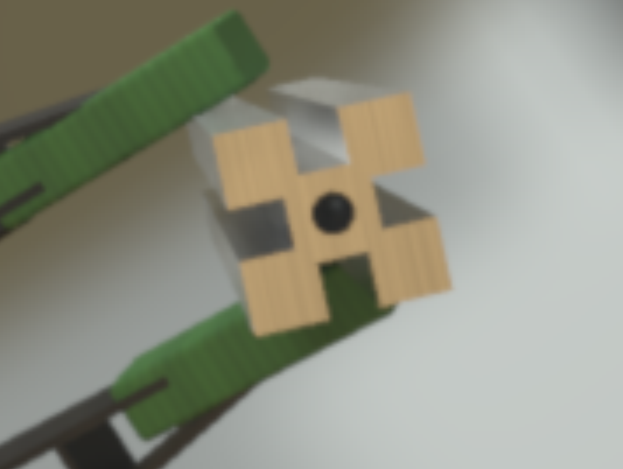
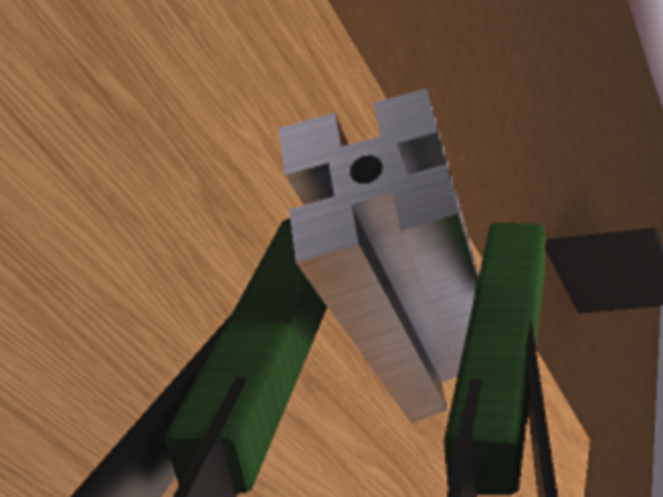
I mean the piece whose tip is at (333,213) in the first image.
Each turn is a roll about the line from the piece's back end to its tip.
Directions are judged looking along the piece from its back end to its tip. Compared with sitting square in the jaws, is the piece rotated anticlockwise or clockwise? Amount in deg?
20° anticlockwise
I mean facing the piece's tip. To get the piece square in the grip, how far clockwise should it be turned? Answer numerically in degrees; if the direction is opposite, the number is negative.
-20
